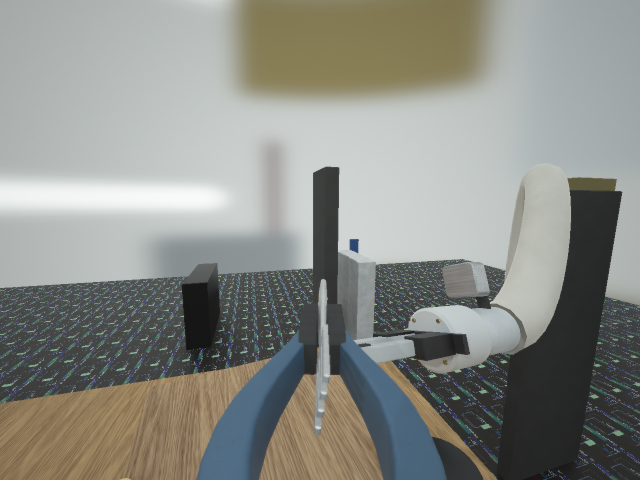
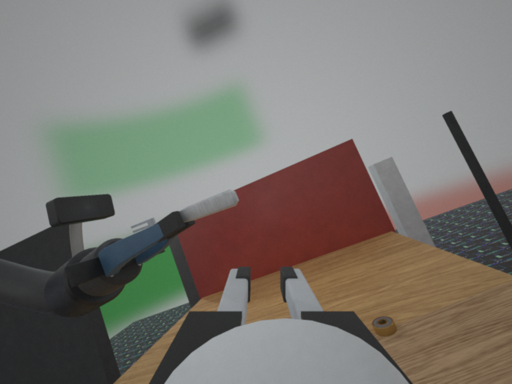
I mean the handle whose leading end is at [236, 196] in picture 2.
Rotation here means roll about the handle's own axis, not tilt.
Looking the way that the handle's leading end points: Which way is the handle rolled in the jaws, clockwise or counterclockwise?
clockwise
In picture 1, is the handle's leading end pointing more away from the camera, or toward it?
away
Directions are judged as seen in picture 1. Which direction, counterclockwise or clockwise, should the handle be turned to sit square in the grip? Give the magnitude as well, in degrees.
9° counterclockwise
